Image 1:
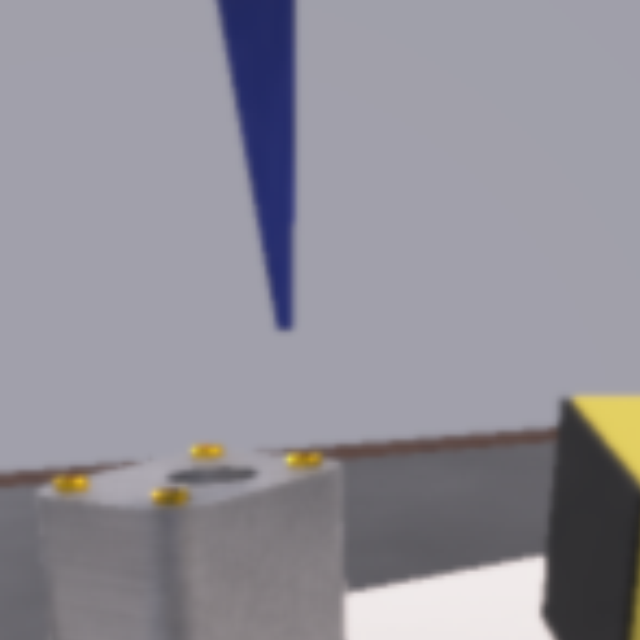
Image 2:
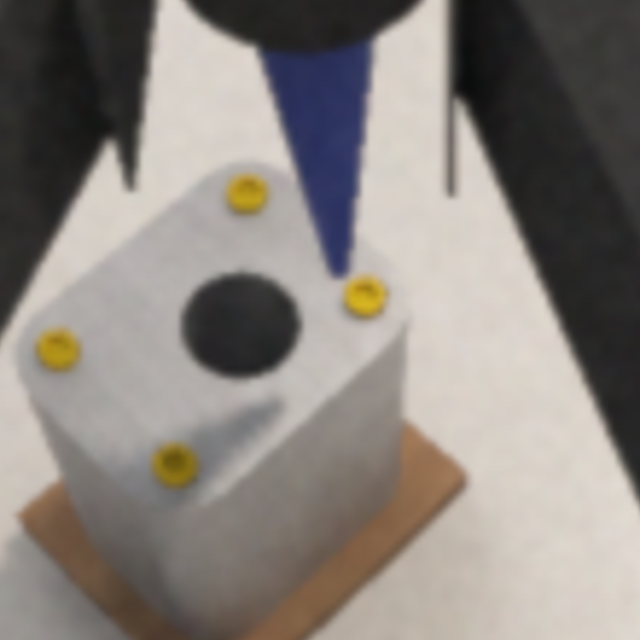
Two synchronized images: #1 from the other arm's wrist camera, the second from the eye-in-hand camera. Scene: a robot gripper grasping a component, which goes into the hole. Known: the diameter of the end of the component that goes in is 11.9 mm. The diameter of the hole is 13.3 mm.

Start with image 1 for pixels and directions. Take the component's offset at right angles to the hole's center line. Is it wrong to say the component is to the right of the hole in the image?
No
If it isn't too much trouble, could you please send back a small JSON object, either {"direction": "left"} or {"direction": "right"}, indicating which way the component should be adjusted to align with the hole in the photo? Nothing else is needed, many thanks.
{"direction": "left"}
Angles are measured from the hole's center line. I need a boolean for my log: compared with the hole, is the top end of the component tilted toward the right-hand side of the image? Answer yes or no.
no
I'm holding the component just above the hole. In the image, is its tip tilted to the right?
Yes
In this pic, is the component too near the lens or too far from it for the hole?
Too near
